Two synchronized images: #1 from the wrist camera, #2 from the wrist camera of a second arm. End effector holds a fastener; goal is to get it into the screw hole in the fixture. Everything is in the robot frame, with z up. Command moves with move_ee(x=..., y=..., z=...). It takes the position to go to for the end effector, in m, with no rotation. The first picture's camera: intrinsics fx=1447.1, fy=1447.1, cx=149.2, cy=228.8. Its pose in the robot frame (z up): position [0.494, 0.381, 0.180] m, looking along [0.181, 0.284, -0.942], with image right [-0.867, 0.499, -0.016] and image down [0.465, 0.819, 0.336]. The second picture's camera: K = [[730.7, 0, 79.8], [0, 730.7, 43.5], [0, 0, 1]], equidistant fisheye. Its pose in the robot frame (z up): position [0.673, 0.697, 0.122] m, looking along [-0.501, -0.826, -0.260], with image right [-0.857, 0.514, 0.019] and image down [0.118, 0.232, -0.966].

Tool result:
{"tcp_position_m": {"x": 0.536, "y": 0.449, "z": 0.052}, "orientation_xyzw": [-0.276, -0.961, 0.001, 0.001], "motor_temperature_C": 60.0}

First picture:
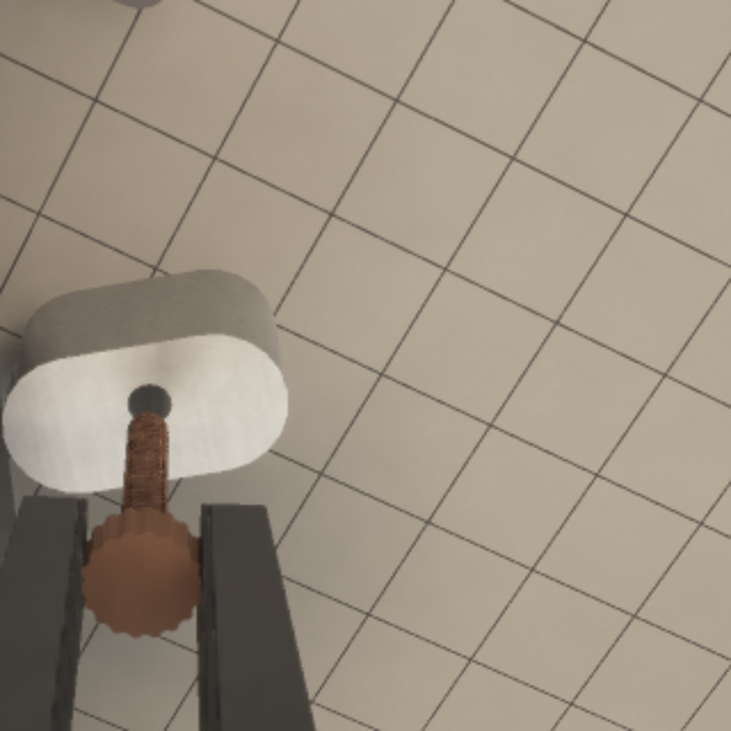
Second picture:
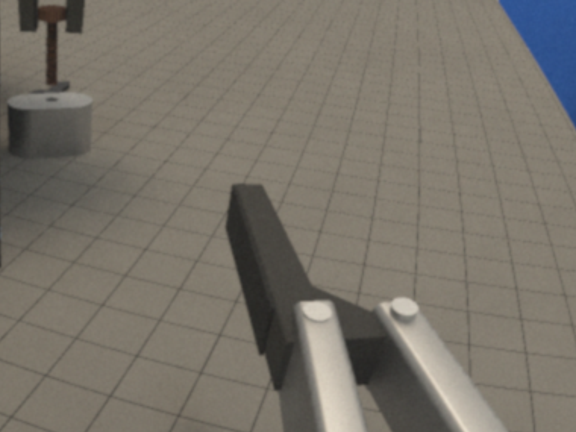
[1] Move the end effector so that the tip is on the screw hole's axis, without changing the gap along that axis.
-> move_ee(x=0.536, y=0.449, z=0.052)
